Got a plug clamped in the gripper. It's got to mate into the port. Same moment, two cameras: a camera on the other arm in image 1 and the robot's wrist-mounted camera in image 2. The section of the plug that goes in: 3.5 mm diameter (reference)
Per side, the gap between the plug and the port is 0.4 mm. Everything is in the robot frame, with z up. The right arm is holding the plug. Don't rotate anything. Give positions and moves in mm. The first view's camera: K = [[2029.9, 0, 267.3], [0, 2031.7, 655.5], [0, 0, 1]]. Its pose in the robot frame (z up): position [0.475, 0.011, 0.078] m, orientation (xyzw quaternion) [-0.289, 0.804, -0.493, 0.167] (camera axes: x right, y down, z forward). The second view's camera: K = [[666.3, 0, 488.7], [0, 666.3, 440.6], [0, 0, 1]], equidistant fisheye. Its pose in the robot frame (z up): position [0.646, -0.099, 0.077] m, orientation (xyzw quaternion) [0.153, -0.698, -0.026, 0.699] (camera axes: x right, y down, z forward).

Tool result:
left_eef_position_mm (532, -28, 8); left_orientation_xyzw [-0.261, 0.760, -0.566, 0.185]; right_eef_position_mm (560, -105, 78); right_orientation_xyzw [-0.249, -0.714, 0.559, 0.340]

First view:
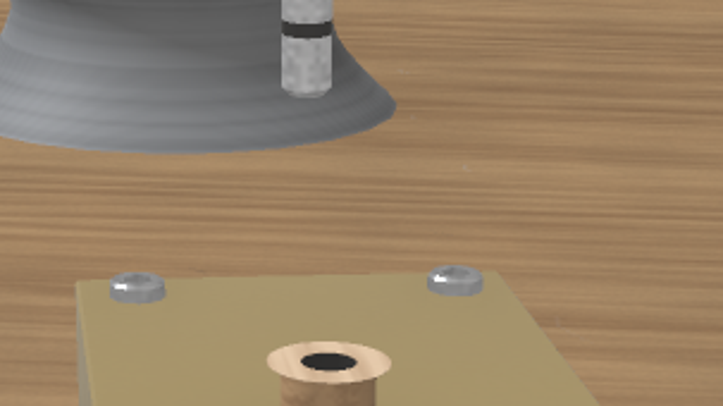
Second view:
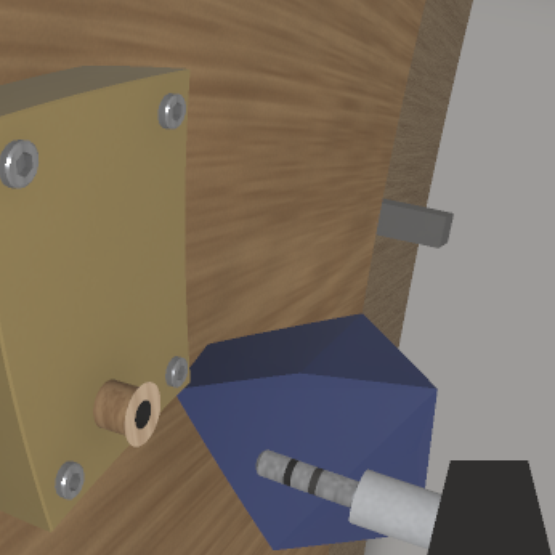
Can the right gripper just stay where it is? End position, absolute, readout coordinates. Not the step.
(560, -105, 78)

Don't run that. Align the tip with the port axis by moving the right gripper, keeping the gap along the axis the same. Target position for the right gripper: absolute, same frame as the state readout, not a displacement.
(559, -107, 78)
